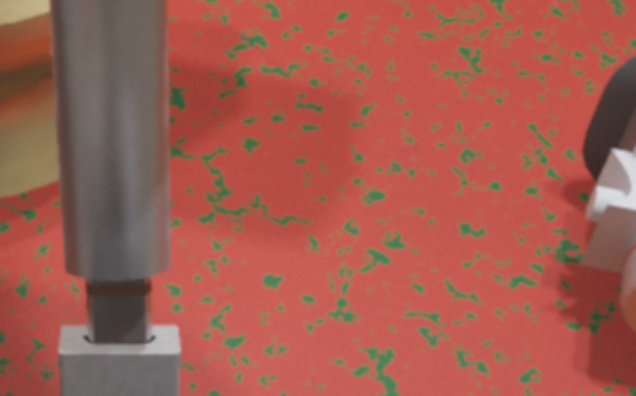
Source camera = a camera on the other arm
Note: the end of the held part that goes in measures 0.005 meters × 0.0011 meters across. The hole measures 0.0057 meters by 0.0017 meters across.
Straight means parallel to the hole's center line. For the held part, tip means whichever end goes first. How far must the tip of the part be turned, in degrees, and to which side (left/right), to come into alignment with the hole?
1.9 degrees, left

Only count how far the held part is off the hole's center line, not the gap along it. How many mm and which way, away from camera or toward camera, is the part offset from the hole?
2 mm toward the camera.

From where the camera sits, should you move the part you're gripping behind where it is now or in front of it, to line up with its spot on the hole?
Behind

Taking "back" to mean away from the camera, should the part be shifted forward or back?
back
